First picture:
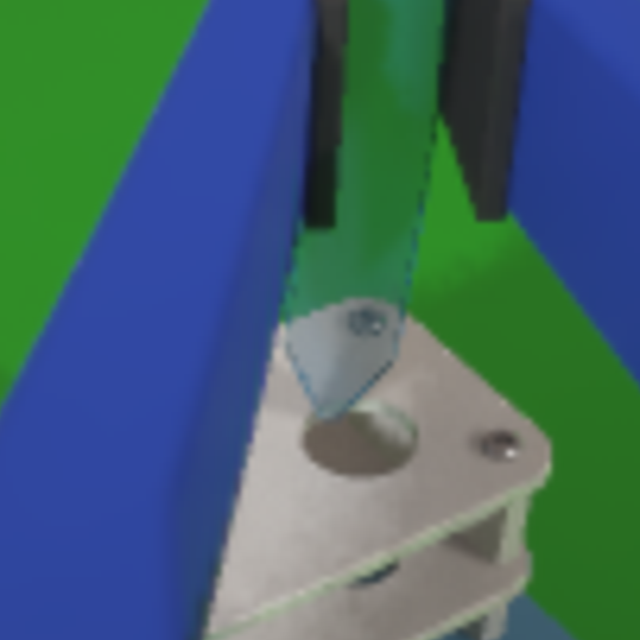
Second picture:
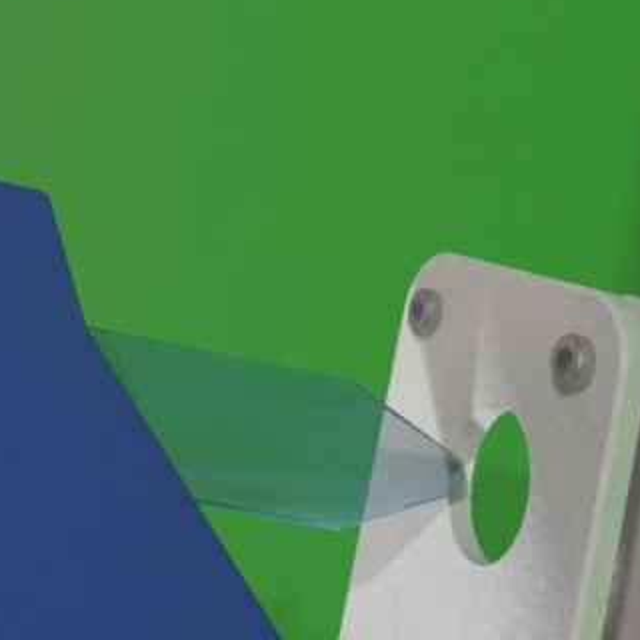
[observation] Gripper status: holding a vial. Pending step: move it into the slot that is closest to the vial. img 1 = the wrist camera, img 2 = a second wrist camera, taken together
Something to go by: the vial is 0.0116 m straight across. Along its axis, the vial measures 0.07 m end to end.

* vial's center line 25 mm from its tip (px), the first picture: [357, 239]
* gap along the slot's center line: 0.3 mm
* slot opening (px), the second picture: [487, 483]
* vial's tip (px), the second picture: [455, 476]
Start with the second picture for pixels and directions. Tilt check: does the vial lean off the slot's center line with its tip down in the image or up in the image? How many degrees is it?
1° up
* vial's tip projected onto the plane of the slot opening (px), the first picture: [329, 414]
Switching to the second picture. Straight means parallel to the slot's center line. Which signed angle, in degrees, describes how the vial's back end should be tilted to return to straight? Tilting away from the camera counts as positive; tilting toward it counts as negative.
+6°
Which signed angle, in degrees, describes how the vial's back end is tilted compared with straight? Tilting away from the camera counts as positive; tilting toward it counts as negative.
-6°
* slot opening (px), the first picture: [359, 437]
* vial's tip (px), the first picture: [329, 412]
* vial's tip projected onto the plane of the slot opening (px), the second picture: [458, 476]
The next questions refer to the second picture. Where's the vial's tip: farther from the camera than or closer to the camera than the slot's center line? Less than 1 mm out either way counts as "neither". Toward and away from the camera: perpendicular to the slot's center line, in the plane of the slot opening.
farther
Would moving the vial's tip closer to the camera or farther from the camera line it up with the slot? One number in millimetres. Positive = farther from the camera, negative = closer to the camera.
-4.6
